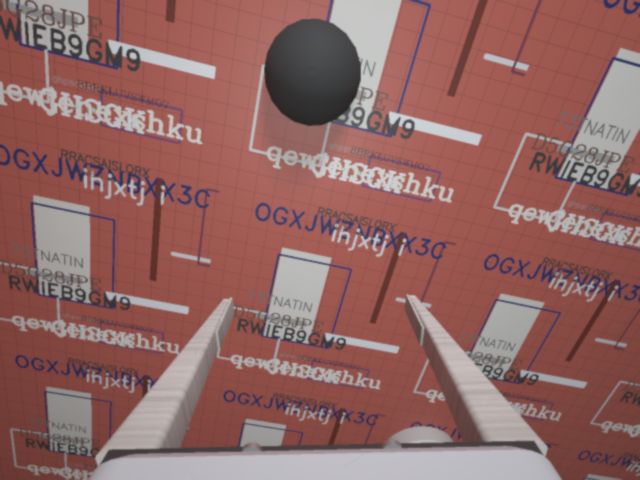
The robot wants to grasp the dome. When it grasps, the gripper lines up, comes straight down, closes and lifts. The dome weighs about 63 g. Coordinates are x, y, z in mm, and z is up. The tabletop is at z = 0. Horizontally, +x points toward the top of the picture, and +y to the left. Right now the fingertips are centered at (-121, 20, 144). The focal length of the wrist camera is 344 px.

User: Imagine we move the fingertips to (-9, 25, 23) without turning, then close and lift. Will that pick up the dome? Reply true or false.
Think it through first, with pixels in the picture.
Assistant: Open fingertips: (250, 76) and (371, 74)
Their height above the table: 23 mm
Way in: clear.
The fingers overlap it by 14 mm from their tips.
They meet a corner or a slope.
That's too steep for friction to hold.
Answer: false

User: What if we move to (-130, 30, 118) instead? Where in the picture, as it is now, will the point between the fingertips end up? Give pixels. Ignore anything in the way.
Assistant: (301, 292)

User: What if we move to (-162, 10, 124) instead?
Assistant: (336, 344)
